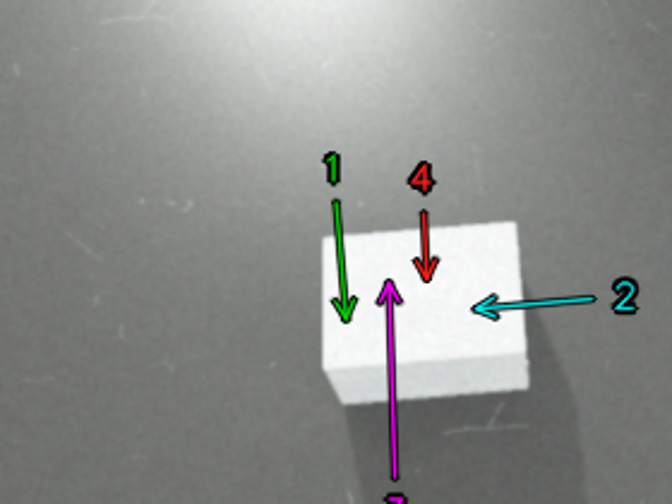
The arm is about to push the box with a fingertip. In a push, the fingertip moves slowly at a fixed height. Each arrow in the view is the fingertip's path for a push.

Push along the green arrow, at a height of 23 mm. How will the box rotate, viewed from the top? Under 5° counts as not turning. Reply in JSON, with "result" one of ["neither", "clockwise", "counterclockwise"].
{"result": "counterclockwise"}
